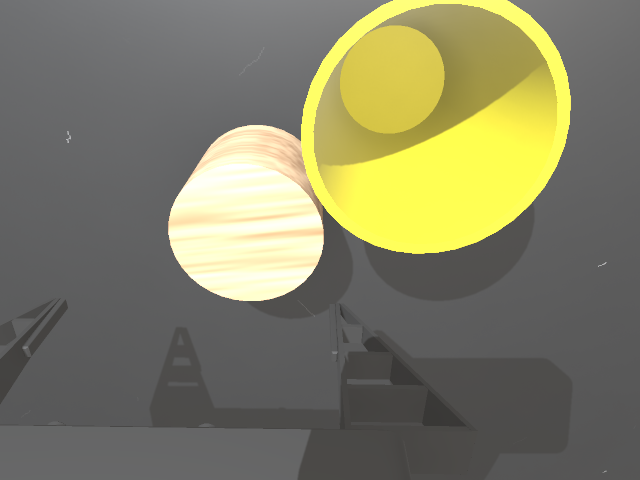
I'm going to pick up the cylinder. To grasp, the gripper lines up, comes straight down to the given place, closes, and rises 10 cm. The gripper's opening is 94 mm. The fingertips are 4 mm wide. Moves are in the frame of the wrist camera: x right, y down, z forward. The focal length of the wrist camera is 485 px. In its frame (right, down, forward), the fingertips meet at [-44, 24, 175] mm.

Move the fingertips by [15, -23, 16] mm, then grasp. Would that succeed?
No.

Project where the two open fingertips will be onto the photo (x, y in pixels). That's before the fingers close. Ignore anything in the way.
[127, 240] and [367, 245]

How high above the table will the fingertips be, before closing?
59 mm
